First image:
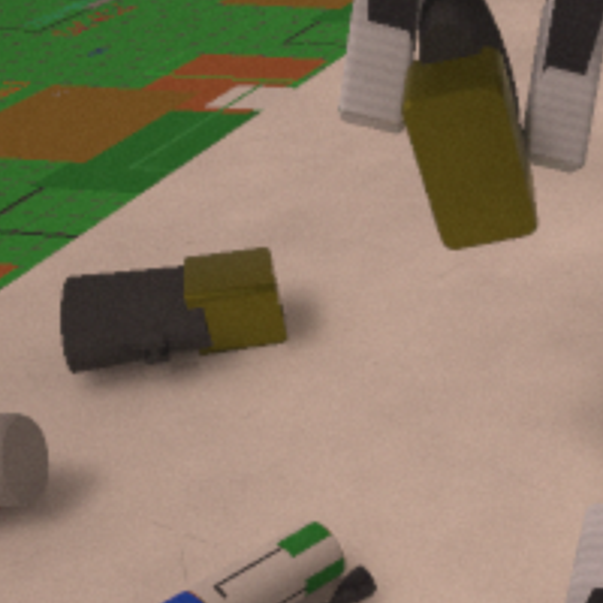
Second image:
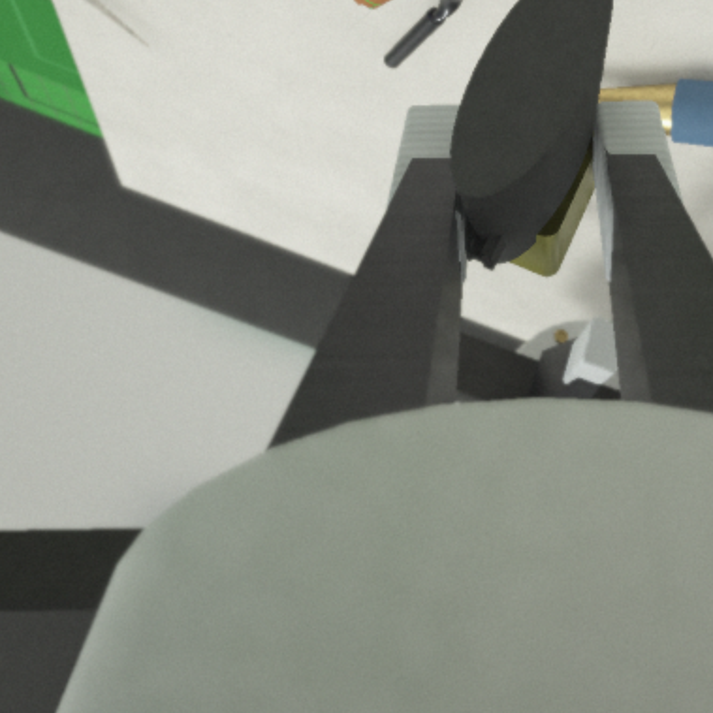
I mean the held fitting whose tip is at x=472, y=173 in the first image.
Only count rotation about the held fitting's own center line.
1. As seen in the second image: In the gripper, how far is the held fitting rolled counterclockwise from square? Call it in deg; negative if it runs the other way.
-25
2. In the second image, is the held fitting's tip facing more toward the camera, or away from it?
away
